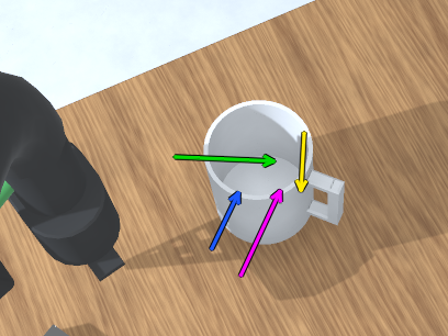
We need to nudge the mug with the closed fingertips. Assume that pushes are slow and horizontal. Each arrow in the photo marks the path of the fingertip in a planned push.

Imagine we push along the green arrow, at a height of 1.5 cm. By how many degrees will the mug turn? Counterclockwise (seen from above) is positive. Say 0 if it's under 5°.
-37

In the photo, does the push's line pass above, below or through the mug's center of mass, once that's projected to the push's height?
Above it

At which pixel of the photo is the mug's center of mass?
(268, 181)

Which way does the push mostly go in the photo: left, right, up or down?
right

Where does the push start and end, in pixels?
From (175, 156) to (273, 161)
